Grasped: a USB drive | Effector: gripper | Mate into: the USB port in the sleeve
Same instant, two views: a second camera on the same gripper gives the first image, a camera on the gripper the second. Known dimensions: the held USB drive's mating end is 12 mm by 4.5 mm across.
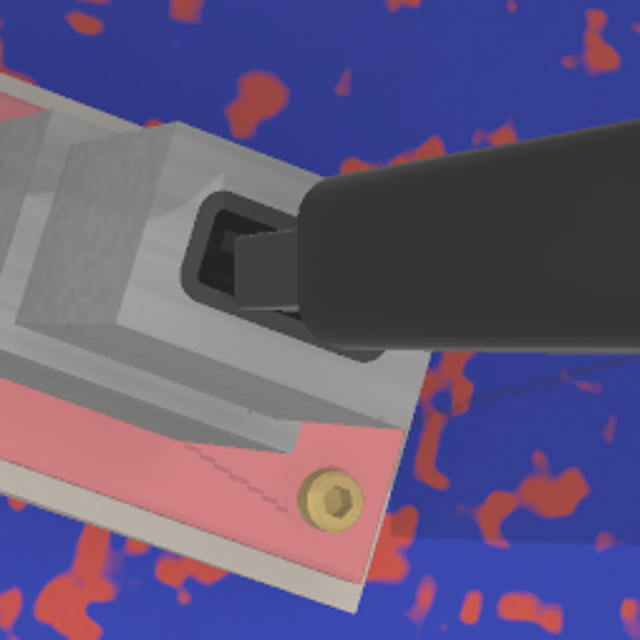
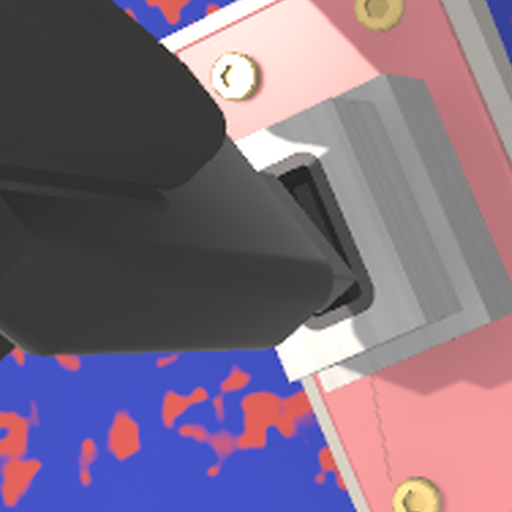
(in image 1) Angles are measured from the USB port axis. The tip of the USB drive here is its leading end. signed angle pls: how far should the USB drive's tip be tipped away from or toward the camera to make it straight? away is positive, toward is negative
-6°
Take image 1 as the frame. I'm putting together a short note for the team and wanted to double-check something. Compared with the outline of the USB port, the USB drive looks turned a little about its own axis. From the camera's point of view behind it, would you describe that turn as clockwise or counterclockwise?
Counterclockwise
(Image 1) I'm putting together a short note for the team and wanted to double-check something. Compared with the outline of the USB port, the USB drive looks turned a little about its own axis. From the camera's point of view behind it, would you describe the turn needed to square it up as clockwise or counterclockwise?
Clockwise
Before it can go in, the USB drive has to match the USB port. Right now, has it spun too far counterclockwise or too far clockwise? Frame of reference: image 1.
counterclockwise
